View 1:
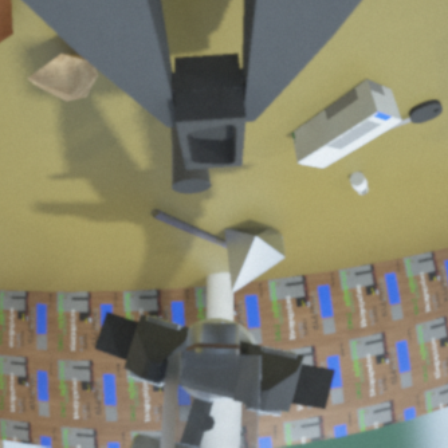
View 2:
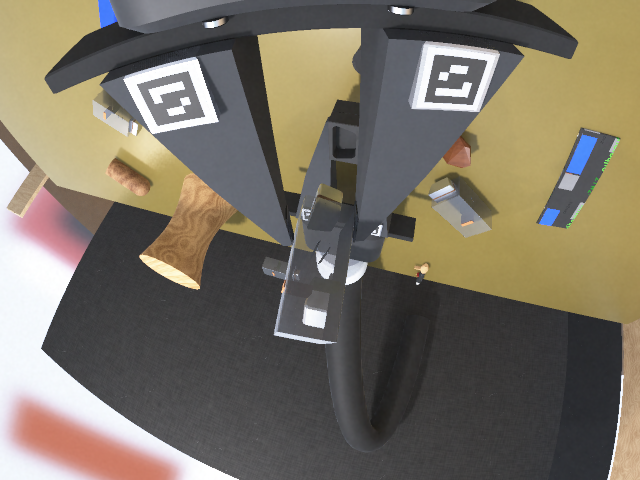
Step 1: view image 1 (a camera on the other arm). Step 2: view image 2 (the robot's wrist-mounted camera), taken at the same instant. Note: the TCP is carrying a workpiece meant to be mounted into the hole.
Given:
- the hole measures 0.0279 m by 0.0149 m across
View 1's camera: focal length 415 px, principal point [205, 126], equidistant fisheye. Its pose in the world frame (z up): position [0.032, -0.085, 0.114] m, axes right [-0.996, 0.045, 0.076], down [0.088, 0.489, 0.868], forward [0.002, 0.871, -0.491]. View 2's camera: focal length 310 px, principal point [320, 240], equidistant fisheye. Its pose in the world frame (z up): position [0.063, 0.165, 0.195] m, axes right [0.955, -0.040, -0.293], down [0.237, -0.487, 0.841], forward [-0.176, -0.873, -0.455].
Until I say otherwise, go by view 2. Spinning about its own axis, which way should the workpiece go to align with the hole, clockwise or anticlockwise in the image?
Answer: It should go anticlockwise.
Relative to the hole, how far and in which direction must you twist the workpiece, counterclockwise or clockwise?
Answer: Twist it 15° counterclockwise.
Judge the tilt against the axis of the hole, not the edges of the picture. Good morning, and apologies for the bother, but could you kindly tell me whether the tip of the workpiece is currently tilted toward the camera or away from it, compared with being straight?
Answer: Toward
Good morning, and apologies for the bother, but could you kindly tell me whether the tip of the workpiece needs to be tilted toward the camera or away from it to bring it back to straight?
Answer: Away
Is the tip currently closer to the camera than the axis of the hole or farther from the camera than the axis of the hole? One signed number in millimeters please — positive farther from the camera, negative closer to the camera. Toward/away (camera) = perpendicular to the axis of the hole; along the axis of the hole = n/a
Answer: -16.0
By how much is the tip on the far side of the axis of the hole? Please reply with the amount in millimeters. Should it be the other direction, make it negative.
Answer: -16.0
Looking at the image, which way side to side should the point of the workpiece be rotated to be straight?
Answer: Right
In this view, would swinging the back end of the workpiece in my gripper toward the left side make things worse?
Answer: No
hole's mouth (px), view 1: [212, 147]
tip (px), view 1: [211, 327]
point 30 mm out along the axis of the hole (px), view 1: [218, 240]
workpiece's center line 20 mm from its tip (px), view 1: [207, 390]
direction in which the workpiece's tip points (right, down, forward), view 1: [0.05, -0.81, 0.58]
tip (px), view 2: [327, 198]
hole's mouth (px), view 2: [344, 144]
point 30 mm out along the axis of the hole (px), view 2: [332, 179]
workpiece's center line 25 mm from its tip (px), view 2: [318, 246]
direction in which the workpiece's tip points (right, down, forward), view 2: [0.17, -0.91, 0.37]
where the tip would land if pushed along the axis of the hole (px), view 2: [351, 126]
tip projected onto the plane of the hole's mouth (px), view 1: [202, 168]
